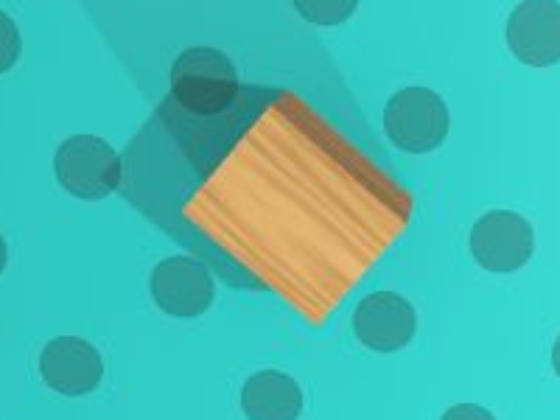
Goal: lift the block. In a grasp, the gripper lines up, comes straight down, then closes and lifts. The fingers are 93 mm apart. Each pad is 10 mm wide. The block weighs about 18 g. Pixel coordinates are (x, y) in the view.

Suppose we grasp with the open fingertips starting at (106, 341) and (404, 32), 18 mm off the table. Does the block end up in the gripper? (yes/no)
yes
